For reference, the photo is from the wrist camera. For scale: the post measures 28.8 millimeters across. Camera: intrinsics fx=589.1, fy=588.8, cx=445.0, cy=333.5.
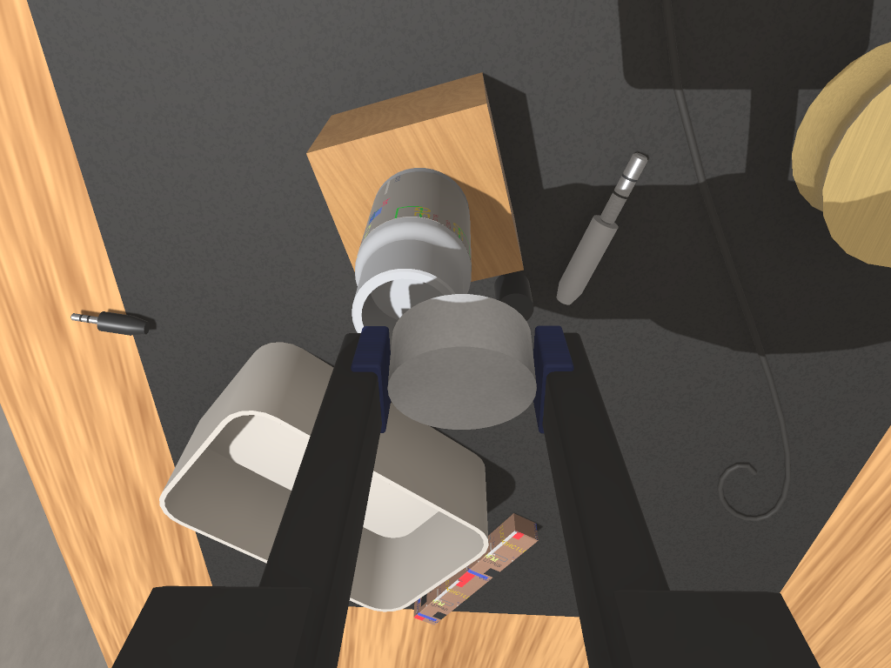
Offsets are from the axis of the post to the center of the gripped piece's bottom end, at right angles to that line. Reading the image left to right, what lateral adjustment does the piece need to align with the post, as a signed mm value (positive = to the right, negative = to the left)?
-13.8 mm
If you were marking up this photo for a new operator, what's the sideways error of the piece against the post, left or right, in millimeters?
Right, 13.8 mm
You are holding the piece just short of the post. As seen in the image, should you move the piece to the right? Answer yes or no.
No
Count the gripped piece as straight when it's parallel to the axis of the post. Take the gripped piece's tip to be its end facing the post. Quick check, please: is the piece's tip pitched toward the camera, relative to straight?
Yes
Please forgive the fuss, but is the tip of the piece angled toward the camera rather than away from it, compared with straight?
Yes
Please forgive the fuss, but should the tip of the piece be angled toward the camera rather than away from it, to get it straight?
No
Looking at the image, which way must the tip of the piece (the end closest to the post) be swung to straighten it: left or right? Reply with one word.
right
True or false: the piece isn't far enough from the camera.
True
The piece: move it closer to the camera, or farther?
Farther
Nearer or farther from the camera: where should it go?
farther
